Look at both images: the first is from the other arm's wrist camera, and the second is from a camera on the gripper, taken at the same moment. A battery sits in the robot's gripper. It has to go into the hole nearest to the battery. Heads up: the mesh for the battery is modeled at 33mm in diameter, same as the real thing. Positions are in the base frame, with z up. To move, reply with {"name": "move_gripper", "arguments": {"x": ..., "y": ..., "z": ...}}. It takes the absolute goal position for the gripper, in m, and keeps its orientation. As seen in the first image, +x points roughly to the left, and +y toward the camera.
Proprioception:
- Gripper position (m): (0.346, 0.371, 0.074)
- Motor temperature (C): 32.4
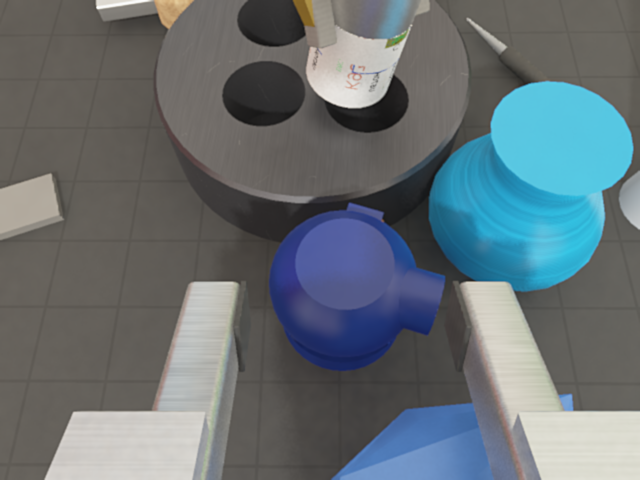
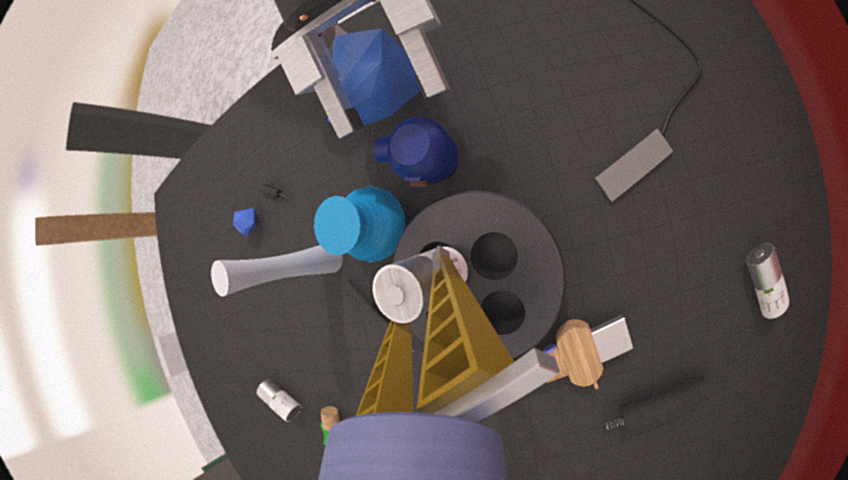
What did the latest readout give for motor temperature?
32.4 C
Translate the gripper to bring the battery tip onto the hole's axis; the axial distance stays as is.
{"name": "move_gripper", "arguments": {"x": 0.338, "y": 0.375, "z": 0.074}}
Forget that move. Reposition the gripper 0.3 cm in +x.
{"name": "move_gripper", "arguments": {"x": 0.349, "y": 0.371, "z": 0.074}}
